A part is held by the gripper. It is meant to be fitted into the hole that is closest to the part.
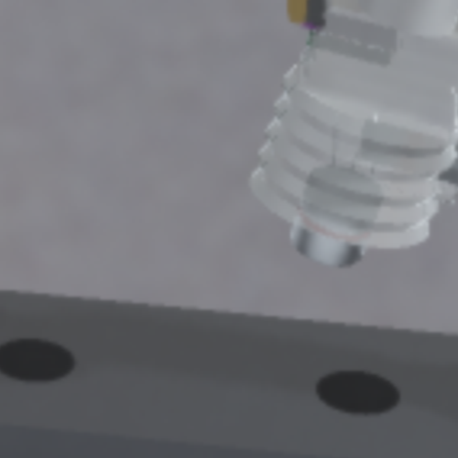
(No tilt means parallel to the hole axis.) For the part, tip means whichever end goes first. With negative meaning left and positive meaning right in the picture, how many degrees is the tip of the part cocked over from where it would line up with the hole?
-11°
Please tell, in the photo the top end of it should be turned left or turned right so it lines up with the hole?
left
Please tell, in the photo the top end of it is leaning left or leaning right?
right
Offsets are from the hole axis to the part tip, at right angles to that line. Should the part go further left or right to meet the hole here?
right
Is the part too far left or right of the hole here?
left
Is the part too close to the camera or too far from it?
Too close
